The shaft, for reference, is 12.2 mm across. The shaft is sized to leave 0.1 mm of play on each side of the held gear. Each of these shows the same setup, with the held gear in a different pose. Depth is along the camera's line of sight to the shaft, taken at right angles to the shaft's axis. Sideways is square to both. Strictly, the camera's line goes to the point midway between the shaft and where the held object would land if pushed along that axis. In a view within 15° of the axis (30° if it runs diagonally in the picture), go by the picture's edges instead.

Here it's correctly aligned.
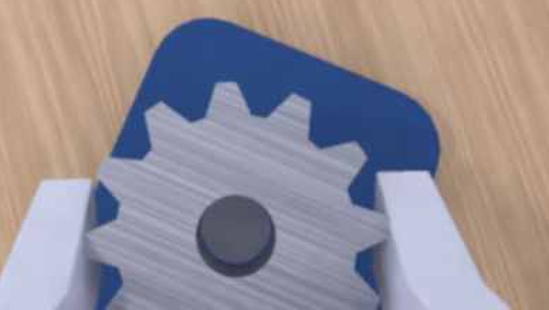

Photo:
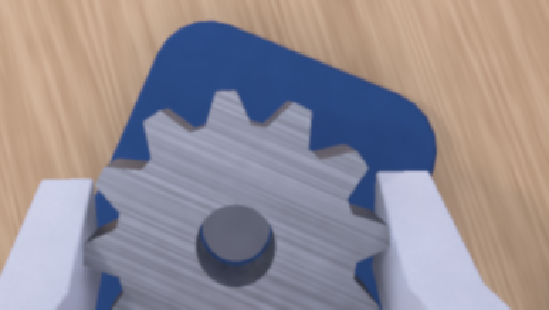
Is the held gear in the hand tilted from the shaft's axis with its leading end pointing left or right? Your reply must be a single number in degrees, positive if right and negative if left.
0

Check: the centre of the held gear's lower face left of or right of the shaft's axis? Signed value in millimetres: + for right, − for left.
-0.1

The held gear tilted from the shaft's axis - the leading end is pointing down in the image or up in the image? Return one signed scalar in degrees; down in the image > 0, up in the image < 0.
-5

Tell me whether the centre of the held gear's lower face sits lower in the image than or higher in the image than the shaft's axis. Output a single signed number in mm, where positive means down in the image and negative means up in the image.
-0.1
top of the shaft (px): (236,226)
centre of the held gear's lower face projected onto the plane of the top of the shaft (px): (235,225)

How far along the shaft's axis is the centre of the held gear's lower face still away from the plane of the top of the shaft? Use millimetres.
Unclear when looking along the axis: roughly 0 to 14 mm. A side view would settle it.

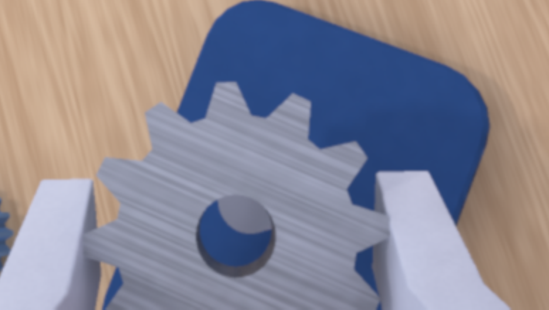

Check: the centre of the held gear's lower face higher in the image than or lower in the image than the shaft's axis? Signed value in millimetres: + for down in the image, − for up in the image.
4.6

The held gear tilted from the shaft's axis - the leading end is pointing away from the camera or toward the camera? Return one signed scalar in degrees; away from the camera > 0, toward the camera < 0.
17

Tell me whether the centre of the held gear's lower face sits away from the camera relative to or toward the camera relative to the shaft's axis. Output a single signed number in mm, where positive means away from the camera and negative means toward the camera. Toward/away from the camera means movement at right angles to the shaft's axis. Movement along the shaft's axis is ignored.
-0.1
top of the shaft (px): (249,199)
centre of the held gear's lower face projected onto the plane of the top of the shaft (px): (254,224)
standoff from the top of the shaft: 11.7 mm

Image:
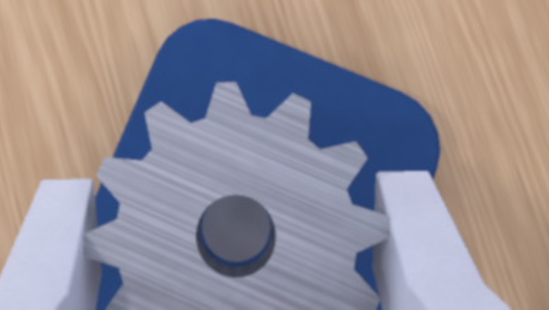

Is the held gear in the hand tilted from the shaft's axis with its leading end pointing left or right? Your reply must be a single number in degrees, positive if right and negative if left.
-1

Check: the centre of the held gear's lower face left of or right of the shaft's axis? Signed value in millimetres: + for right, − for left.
0.0

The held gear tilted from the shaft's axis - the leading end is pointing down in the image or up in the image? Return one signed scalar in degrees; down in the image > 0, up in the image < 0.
0

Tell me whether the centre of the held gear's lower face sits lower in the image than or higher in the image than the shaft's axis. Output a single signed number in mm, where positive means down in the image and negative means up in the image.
0.1
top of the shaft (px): (236,226)
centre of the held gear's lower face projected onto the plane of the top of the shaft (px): (236,226)

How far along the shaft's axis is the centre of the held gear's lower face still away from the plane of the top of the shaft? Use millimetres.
Unclear when looking along the axis: roughly 0 to 12 mm. A side view would settle it.

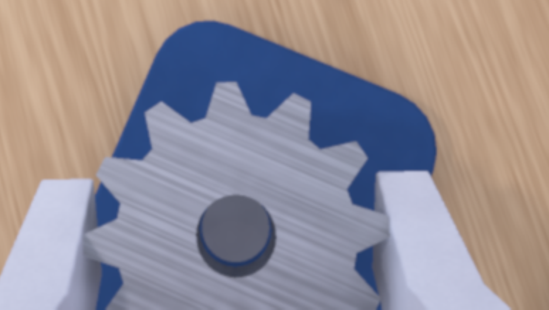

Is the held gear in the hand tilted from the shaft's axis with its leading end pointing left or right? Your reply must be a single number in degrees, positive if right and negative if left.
0

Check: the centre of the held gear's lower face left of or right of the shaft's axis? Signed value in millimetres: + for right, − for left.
0.0

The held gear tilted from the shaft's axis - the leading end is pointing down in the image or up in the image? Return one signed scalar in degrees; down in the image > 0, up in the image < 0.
0

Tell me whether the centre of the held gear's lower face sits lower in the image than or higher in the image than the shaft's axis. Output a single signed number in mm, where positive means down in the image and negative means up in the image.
-0.1
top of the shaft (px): (235,227)
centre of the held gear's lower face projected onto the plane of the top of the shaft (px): (235,226)

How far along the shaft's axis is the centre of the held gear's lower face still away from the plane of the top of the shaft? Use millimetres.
Unclear when looking along the axis: roughly 0 to 14 mm. A side view would settle it.

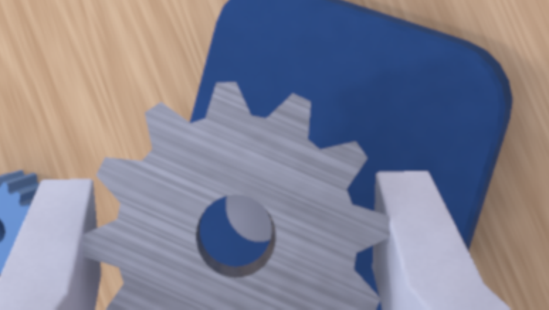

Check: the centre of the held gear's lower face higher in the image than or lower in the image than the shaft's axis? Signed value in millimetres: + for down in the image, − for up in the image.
1.4

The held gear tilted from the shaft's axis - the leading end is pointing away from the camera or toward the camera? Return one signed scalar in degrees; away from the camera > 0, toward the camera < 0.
28

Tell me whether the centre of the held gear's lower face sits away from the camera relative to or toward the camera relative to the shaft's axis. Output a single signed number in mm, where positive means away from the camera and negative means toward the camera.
-1.0
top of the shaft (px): (255,208)
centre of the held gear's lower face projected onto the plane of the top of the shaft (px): (263,212)
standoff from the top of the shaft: 11.8 mm

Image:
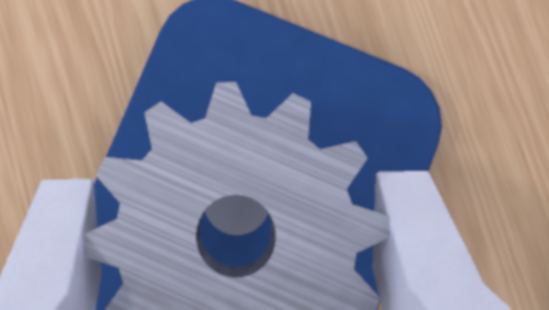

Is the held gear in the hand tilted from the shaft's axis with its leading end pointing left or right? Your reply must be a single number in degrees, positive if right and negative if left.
-2

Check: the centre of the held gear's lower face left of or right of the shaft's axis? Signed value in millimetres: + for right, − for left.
0.0

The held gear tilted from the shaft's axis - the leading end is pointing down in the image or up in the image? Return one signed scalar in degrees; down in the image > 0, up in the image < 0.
1

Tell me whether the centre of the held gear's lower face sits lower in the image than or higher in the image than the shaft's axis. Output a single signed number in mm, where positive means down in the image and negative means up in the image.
4.5
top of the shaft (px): (236,200)
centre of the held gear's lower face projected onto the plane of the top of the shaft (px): (236,225)

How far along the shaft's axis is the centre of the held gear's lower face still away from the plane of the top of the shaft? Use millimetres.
Unclear when looking along the axis: roughly 0 to 13 mm. A side view would settle it.

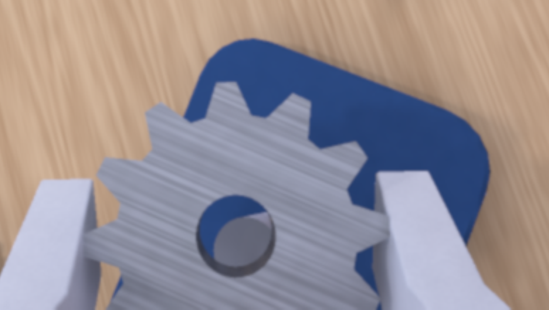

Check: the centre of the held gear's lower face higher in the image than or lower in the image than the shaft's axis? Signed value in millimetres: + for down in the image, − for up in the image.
-4.2

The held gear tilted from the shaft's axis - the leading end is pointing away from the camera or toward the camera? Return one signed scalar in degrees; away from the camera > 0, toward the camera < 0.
16
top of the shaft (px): (246,252)
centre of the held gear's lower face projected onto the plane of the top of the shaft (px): (247,226)
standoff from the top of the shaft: 7.6 mm
